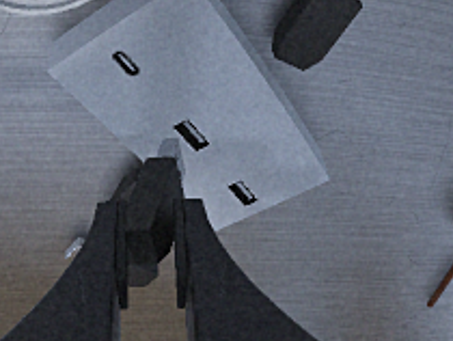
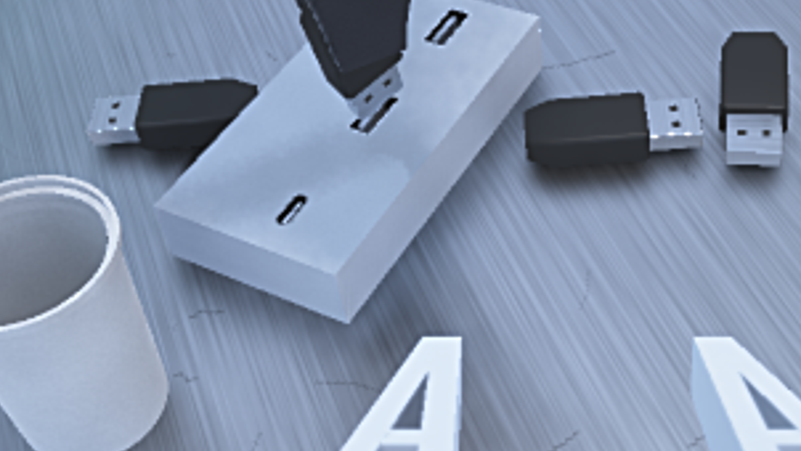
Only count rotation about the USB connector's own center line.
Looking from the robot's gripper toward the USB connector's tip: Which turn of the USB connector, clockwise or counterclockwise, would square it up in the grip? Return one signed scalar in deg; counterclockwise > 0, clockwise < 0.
-12
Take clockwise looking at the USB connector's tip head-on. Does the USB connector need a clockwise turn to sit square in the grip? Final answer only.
No
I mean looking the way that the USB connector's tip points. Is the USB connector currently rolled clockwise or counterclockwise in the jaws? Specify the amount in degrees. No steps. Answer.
Counterclockwise, 12 deg
